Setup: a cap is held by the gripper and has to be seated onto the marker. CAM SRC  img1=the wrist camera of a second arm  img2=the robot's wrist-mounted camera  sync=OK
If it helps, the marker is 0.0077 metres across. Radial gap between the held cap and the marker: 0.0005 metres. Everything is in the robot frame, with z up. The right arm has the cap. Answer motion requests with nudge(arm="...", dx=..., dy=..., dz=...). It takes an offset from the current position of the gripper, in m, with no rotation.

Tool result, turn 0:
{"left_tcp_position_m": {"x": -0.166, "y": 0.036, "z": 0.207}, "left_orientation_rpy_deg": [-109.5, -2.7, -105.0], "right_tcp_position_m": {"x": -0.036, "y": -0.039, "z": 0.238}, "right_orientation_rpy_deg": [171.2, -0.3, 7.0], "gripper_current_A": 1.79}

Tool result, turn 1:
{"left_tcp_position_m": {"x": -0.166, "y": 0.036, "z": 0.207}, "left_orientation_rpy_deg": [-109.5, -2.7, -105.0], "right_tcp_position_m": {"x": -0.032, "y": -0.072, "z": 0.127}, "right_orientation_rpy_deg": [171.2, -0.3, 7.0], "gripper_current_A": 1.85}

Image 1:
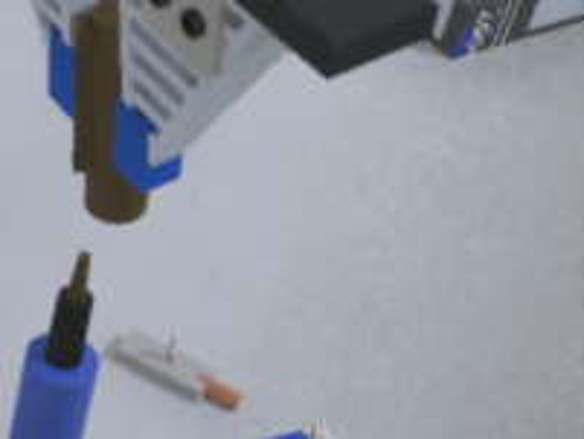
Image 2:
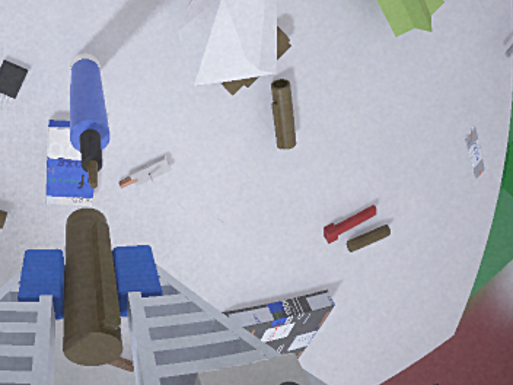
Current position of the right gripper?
{"x": -0.032, "y": -0.072, "z": 0.127}

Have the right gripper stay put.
nudge(arm="right", dx=0.000, dy=0.000, dz=0.000)

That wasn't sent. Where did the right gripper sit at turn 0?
{"x": -0.036, "y": -0.039, "z": 0.238}
